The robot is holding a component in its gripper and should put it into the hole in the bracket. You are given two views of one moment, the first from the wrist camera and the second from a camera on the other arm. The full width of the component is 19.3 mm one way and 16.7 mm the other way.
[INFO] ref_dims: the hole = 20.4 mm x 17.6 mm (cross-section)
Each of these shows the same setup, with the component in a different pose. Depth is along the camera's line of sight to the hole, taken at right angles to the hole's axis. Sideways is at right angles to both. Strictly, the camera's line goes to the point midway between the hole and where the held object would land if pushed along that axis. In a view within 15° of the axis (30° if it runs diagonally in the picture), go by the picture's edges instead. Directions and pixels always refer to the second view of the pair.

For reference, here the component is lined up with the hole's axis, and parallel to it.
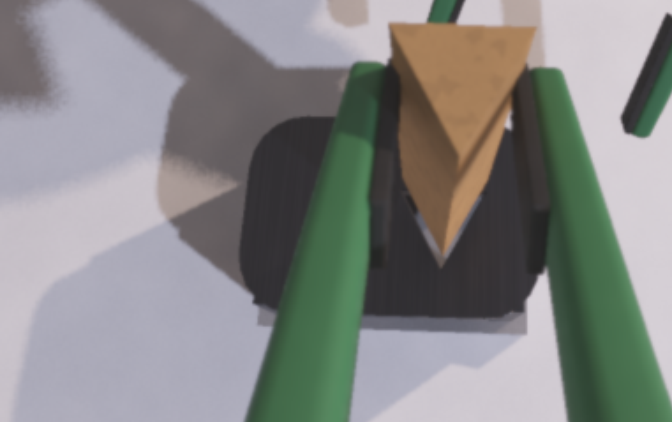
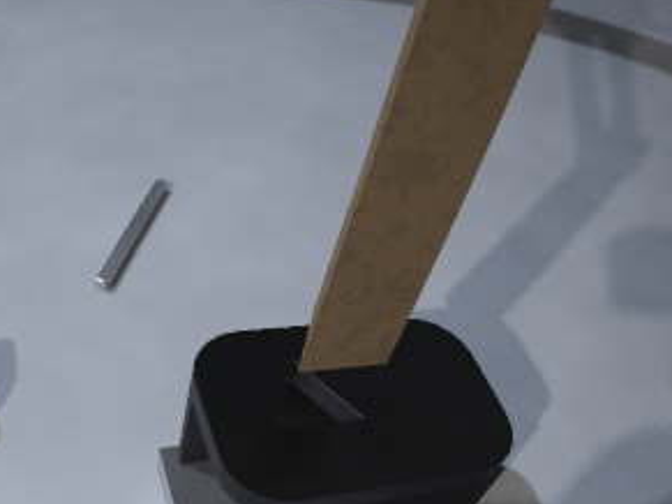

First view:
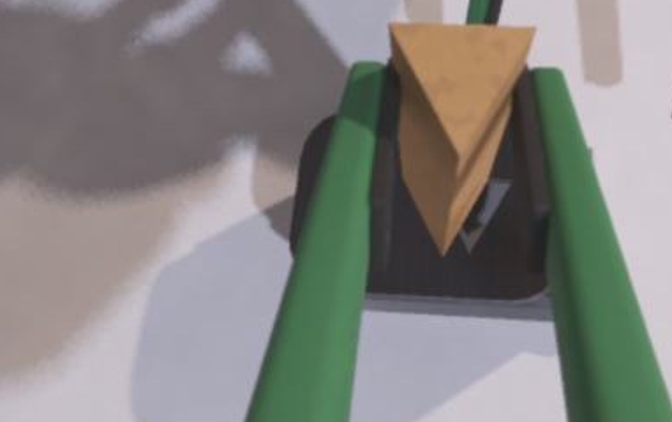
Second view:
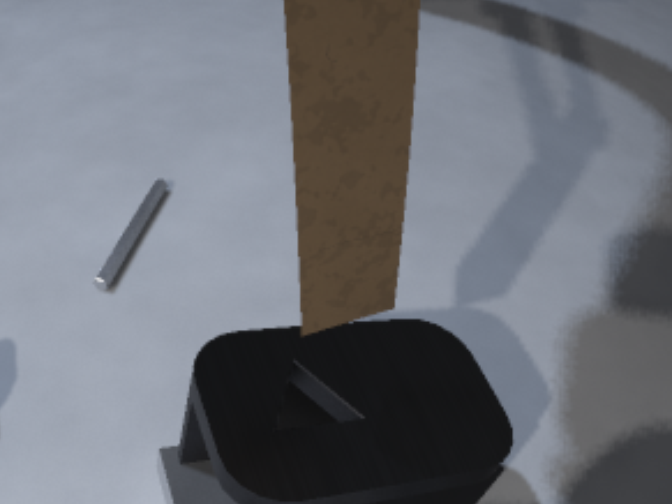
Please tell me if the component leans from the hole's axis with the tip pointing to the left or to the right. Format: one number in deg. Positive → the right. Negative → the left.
13
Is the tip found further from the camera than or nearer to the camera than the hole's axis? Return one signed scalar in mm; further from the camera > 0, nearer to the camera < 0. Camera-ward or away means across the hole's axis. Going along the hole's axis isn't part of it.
5
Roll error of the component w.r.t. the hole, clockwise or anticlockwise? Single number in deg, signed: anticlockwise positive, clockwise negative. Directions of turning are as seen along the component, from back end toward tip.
2

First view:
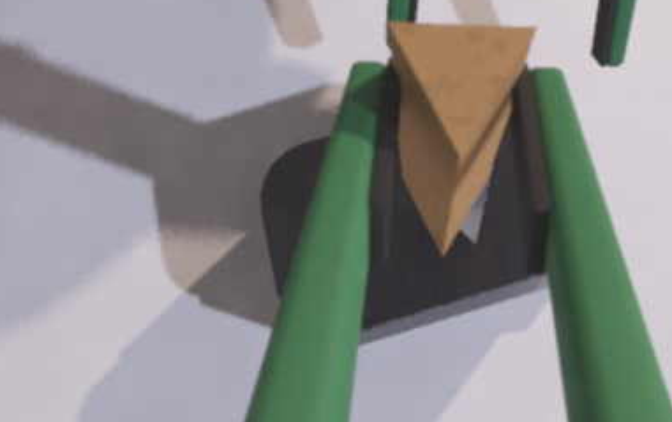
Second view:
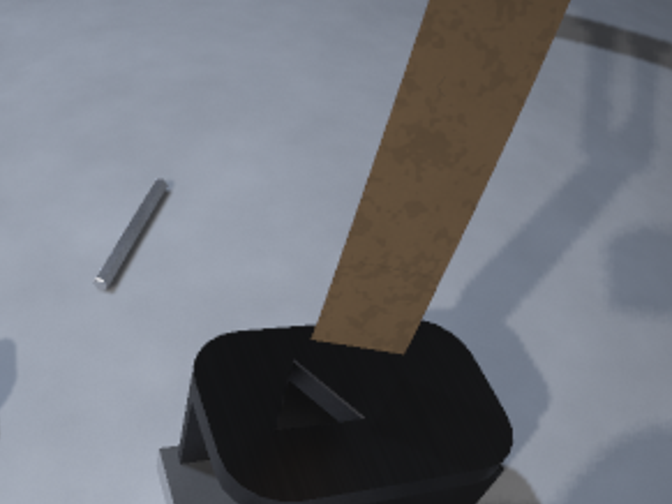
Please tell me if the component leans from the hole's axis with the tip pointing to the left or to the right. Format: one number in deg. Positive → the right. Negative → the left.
0
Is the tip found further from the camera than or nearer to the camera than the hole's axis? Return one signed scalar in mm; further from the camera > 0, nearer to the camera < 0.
6
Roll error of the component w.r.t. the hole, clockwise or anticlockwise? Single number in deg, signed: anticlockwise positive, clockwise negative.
-18
